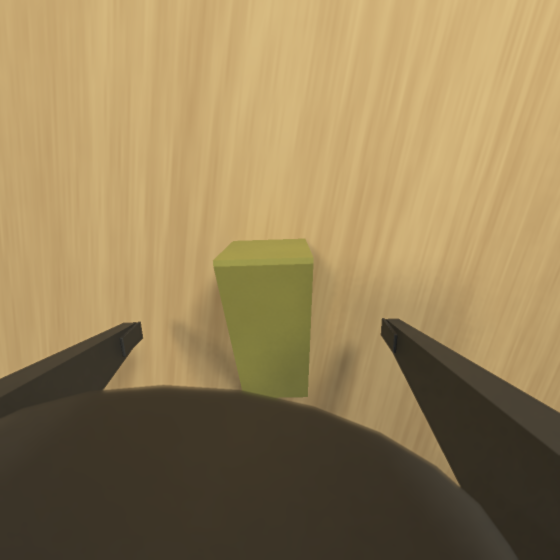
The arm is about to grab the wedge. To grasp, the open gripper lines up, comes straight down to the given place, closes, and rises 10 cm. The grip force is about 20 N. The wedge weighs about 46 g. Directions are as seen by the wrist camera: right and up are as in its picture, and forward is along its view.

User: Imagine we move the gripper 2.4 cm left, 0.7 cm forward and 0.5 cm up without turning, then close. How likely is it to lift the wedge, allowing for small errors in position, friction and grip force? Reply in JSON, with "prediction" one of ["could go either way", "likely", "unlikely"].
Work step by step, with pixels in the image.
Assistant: Open fingertips: [91, 315] and [316, 312]
Their height above the table: 1.6 cm
Way in: clear.
The fingers overlap it by 1.3 cm from their tips.
Width at the pads: 3.0 cm
Once gripped, the pads press on it head-on.
Weight: about 46 g
Center of mass: [270, 310], 0.1 cm horizontally from the middle of where it's gripped
The pads can hold that.
Answer: {"prediction": "likely"}
